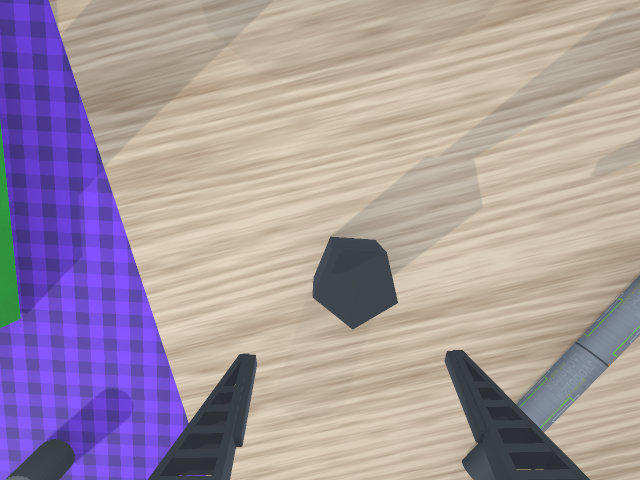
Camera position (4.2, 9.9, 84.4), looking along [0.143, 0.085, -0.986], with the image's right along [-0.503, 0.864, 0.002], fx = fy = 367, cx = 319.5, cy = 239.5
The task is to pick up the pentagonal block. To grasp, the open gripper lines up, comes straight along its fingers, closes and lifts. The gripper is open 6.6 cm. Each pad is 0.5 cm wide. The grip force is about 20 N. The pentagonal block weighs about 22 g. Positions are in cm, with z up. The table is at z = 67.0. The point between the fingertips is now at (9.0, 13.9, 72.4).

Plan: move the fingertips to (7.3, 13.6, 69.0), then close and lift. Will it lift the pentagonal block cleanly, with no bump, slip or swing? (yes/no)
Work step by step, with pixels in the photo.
Open fingertips: (281, 285) and (433, 283)
Their height above the table: 2.0 cm
Way in: clear.
The fingers overlap it by 1.2 cm from their tips.
Width at the pads: 3.4 cm
Once gripped, the pads press on it head-on.
Weight: about 22 g
Center of mass: (353, 276)
The pads can hold that.
Answer: yes
